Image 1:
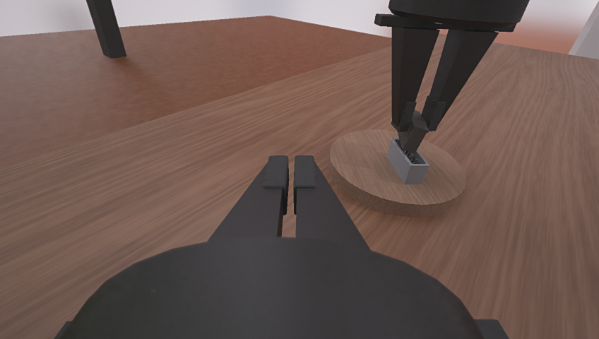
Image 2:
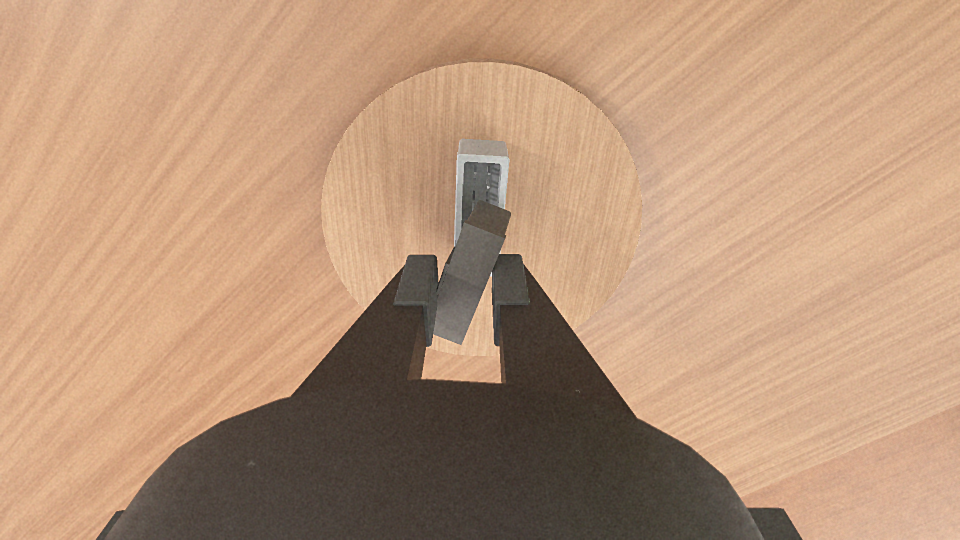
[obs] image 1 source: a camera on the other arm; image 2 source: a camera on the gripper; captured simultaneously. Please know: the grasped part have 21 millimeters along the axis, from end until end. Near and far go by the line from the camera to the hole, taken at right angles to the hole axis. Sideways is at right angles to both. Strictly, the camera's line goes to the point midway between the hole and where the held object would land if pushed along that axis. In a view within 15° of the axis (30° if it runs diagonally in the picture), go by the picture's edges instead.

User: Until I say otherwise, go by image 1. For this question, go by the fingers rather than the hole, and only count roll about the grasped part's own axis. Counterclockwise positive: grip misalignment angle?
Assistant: -19°
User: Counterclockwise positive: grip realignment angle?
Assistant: +19°
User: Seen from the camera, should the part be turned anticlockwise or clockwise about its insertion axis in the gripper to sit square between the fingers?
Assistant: Anticlockwise
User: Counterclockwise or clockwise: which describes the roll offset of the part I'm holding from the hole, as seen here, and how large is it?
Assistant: Clockwise, 15°.
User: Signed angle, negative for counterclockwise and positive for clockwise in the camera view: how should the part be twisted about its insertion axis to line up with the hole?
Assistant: -15°
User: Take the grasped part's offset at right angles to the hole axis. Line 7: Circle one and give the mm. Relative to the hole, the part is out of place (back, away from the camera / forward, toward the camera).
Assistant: Back, away from the camera, 9.4 mm
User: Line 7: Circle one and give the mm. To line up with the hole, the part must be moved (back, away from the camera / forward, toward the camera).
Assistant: Forward, toward the camera, 9.4 mm
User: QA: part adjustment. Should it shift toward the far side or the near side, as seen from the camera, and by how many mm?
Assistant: Near side, 9.4 mm
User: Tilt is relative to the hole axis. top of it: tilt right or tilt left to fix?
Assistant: left
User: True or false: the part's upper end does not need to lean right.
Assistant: true
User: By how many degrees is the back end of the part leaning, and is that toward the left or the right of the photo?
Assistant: 9°, toward the right.
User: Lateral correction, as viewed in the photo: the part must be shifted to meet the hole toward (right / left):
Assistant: Right
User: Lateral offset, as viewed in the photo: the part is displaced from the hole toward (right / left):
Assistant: Left
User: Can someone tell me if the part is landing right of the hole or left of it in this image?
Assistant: It's landing left of it.
